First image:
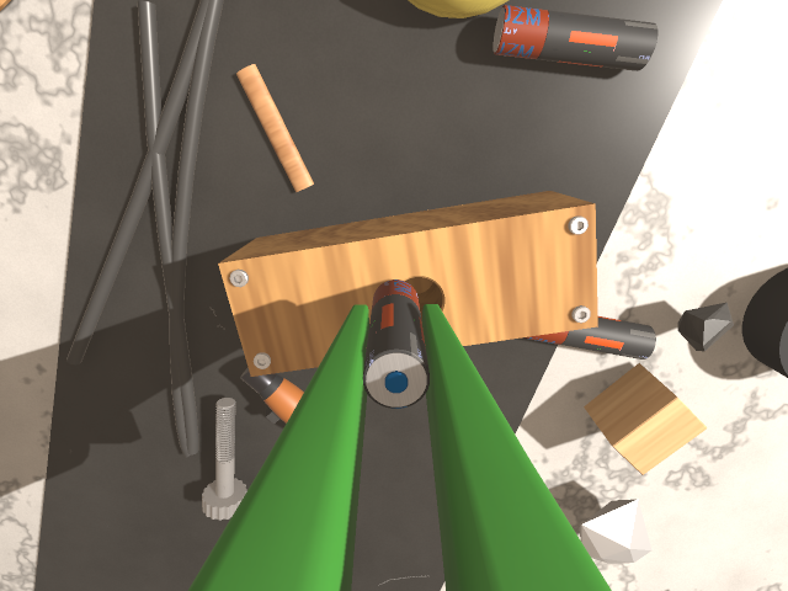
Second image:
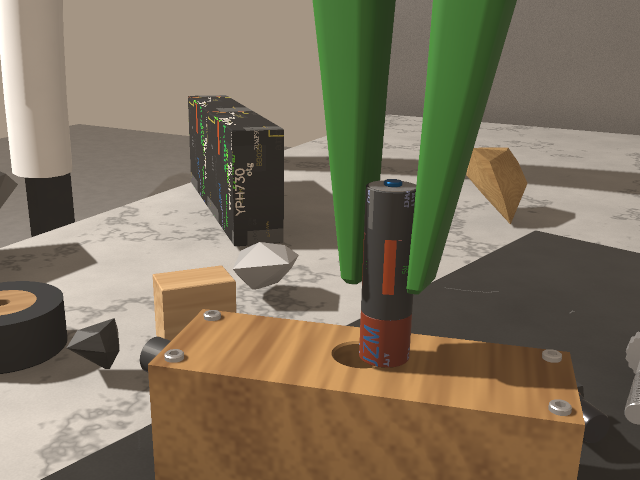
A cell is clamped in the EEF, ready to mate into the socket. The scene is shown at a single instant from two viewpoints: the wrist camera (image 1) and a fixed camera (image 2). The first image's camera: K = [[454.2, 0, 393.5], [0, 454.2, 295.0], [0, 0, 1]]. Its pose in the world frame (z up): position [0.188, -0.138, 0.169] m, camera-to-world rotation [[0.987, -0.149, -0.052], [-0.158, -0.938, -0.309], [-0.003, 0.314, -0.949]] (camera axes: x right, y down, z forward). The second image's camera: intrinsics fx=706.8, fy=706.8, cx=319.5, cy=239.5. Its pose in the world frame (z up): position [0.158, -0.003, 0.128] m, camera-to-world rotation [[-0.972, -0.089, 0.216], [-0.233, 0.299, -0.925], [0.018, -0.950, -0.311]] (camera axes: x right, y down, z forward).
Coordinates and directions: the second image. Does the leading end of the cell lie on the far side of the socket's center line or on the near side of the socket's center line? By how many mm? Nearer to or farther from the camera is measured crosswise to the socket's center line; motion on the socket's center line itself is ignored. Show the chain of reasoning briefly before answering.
The second image: tip at [384, 356], socket at [360, 354]
The first image: tip at [395, 300], socket at [418, 301]
Let g be the gap along the axis, d the offset away from the second image's camera, and s the offset to the right in the second image
s ≈ 6.7 mm
In the second image it looks -0.4 mm out along the axis: 0.89 g + 0.46 d - 0.01 s = -0.4
In the first image it looks -1.2 mm out along the axis: 0.33 g + 0.93 d + 0.14 s = -1.2
Solving: g = 1.0 mm, d = -2.7 mm
Answer: near side, 2.7 mm
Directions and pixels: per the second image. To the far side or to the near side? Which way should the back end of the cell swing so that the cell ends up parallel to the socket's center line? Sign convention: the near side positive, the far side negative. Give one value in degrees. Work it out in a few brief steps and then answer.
If it were straight, the cell would be seen about 63° from end-on
It's seen about 63° from end-on
Its back end leans 63 - 63 = 0°
Answer: 0
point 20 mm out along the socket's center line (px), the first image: [421, 325]
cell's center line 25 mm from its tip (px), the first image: [395, 332]
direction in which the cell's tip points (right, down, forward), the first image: [0.00, -0.33, 0.95]
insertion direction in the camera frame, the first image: [0.00, -0.31, 0.95]
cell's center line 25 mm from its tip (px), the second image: [388, 274]
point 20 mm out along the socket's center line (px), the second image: [363, 290]
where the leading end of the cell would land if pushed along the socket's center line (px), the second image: [383, 359]
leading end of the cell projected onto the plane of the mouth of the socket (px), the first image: [395, 299]
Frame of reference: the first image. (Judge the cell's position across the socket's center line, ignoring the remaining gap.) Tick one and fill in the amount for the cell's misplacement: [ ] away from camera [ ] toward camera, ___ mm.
Toward camera, 1.1 mm
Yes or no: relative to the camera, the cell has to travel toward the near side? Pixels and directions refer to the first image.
No
